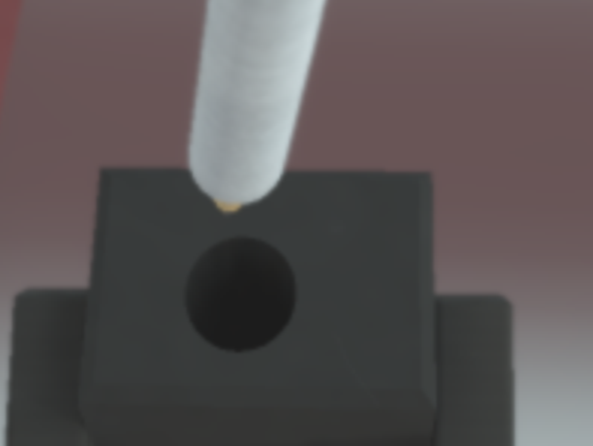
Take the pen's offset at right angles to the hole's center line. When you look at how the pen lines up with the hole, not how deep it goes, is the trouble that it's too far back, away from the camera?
Yes

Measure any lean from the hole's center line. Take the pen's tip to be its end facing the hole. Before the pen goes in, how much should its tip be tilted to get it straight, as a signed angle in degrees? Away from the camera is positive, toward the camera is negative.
-2°

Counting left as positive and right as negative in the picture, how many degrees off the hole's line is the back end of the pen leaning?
-5°

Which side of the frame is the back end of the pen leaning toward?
Right

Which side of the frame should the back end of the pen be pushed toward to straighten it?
Left
